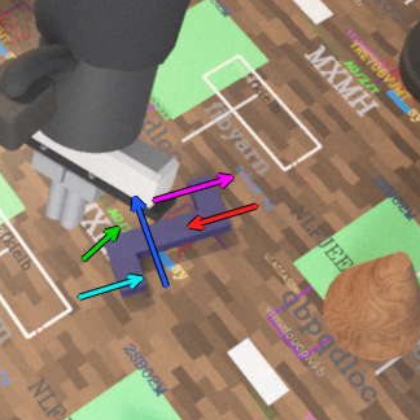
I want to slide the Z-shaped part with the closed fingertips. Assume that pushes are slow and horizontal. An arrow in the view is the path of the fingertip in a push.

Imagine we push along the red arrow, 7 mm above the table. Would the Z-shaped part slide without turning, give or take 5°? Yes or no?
Yes
